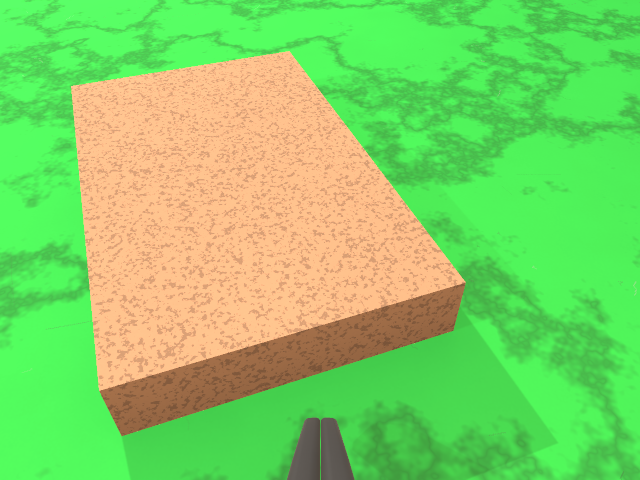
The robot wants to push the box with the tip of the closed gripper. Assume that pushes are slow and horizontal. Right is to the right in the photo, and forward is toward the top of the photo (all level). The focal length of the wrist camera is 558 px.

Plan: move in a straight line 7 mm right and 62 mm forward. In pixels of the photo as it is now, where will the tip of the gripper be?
[341, 248]

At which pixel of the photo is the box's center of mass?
[229, 187]

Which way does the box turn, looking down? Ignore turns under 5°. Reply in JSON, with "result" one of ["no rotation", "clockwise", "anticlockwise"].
{"result": "anticlockwise"}

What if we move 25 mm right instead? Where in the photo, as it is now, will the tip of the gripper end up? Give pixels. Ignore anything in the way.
[426, 429]

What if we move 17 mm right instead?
[390, 429]

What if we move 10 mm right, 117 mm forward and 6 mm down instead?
[344, 165]
